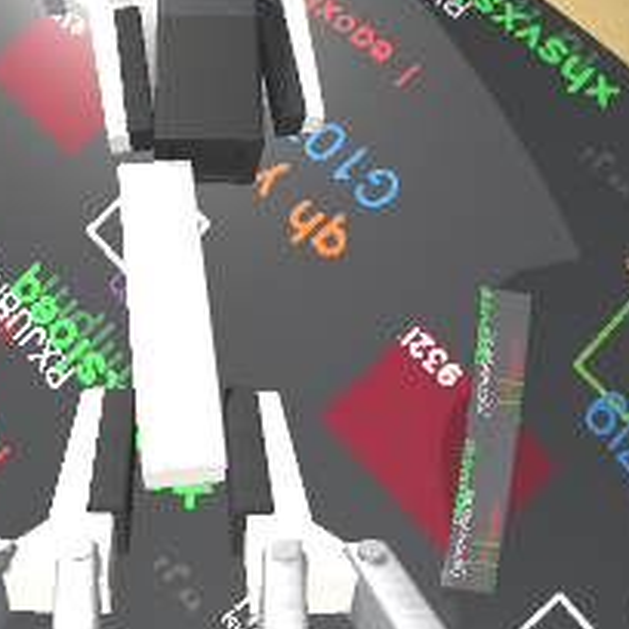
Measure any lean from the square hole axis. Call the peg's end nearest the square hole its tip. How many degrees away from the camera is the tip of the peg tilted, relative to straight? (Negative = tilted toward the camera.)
10.1°

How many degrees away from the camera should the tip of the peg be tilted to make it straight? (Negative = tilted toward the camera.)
-10.1°

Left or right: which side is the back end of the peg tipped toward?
Right

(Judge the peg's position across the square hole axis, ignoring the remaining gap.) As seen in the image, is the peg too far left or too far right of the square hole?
Too far left

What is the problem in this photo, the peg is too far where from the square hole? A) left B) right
A
